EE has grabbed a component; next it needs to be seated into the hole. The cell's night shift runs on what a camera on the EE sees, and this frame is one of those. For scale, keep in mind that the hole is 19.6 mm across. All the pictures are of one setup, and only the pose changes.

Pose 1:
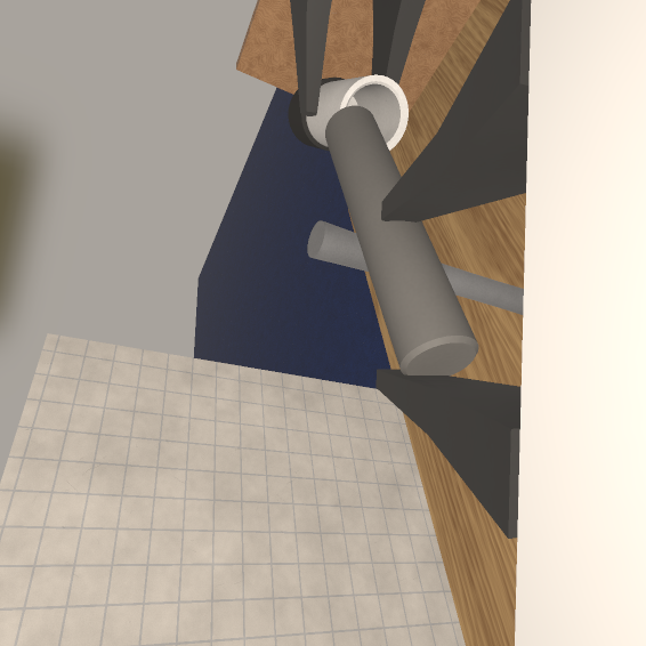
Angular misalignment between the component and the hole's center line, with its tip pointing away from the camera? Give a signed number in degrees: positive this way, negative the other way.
3

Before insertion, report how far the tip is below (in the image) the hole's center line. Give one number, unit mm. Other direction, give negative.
4

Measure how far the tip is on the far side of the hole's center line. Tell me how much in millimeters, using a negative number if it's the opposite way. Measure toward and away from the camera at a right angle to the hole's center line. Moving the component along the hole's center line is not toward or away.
-10

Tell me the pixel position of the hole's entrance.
(374, 117)

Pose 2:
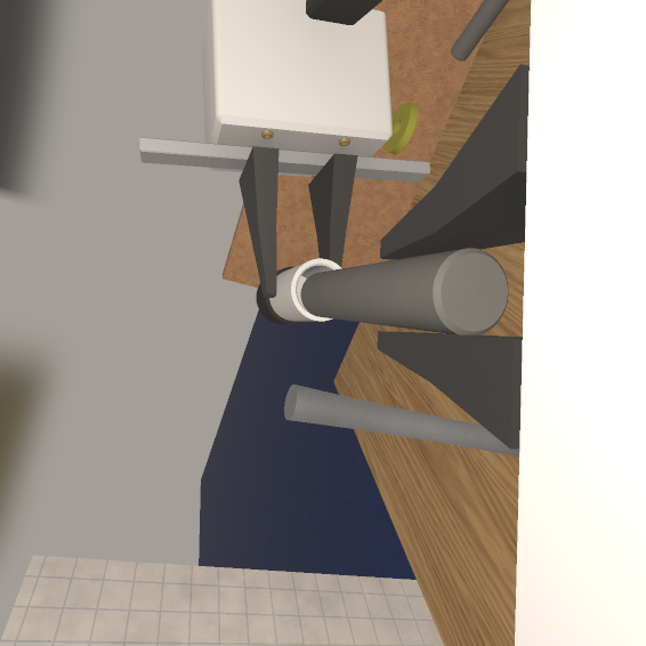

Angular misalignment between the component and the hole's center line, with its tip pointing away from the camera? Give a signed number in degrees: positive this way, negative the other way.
1

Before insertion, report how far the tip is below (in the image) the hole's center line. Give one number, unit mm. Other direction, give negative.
2

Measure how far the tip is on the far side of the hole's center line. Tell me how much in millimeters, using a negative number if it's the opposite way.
-5

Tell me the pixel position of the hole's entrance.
(321, 289)

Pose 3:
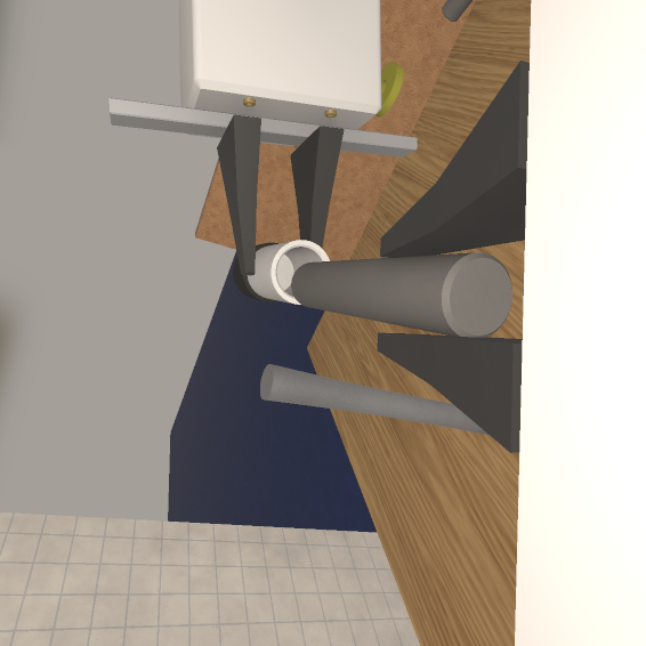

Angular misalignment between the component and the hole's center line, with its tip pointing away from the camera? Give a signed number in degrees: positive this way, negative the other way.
0

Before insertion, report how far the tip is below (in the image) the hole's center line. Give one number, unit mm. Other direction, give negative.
4

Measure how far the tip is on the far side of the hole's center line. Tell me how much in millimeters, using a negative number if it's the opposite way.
0

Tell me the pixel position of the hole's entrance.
(302, 272)
